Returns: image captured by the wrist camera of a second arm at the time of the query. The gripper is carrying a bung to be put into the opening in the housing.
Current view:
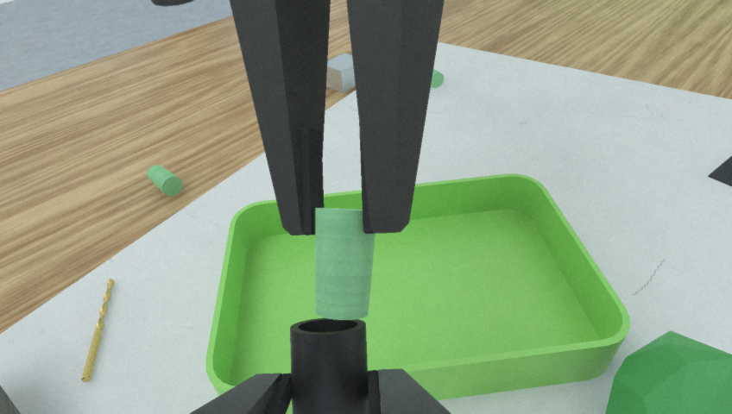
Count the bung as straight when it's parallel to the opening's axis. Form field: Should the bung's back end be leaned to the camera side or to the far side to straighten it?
The back end should be leaned 3.6° to the far side.
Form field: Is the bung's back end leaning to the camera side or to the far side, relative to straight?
The back end leans 3.6° to the camera side.
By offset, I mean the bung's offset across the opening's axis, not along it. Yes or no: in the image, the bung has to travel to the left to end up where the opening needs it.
Yes
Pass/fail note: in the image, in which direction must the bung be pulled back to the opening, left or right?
Left
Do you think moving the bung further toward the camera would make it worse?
Yes
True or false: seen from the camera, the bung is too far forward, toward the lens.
True
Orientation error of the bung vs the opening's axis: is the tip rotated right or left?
left
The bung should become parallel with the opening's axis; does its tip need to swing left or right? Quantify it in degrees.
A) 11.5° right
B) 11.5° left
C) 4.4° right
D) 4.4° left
C
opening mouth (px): [328, 325]
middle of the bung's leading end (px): [341, 312]
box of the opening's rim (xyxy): [298, 318, 357, 332]
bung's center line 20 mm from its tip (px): [346, 219]
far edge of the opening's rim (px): [328, 319]
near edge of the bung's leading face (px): [342, 320]
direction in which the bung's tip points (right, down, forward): [-0.05, 1.00, 0.01]
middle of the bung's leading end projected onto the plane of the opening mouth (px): [342, 327]
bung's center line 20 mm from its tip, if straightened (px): [338, 219]
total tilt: 5.7°
